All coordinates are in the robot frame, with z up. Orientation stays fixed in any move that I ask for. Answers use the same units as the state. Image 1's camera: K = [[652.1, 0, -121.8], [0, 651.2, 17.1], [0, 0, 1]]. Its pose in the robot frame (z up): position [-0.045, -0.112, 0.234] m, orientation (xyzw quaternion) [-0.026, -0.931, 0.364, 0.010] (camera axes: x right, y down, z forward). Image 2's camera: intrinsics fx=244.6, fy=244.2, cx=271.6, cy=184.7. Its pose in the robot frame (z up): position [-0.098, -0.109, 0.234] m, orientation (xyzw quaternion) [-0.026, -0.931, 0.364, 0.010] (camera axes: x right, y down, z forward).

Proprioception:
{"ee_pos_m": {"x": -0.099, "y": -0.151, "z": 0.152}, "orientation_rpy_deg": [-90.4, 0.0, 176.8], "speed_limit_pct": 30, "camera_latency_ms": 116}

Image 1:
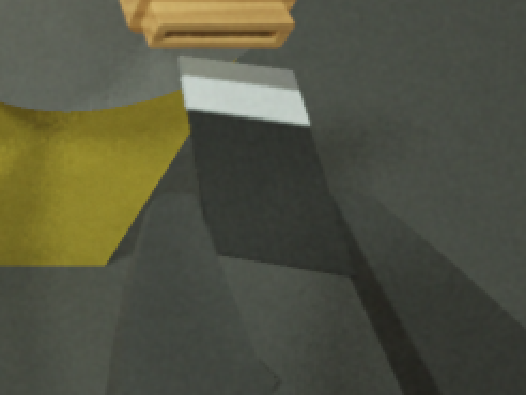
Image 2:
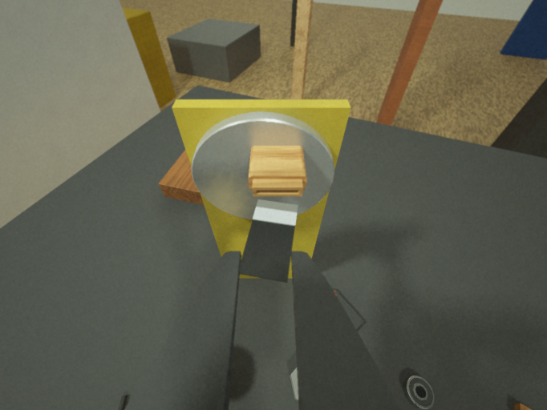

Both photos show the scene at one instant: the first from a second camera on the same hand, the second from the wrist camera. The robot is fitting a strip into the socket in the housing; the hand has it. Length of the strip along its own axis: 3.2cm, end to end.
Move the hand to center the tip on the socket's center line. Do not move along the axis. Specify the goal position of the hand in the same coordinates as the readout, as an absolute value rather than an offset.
{"x": -0.099, "y": -0.151, "z": 0.152}
